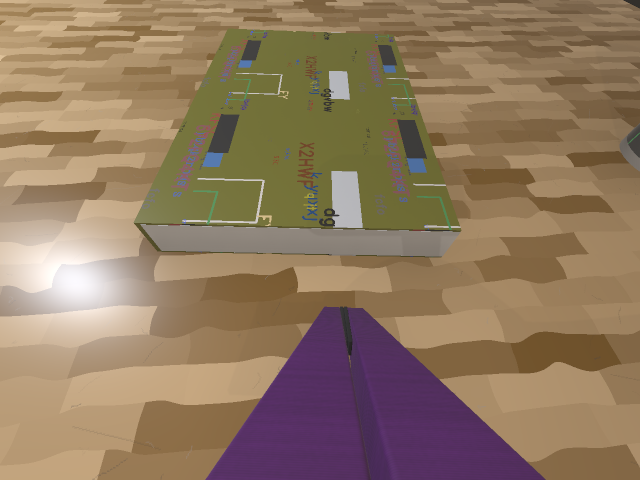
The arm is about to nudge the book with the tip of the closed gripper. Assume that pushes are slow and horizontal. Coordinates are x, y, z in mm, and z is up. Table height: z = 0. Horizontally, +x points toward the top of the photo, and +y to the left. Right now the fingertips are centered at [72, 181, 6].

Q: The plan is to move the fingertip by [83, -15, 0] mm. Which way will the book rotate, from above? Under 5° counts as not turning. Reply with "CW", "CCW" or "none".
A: CCW

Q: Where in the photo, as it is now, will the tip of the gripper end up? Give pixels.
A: [364, 160]

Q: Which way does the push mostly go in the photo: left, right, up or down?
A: up

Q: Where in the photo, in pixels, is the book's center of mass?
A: [307, 113]

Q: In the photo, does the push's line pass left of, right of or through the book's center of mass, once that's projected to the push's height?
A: Right of it

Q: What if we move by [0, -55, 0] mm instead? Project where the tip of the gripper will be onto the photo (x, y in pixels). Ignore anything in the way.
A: [493, 314]

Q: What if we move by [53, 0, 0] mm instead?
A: [337, 202]

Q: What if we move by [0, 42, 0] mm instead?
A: [226, 311]

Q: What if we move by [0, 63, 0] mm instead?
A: [165, 310]

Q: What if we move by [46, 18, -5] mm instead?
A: [298, 220]
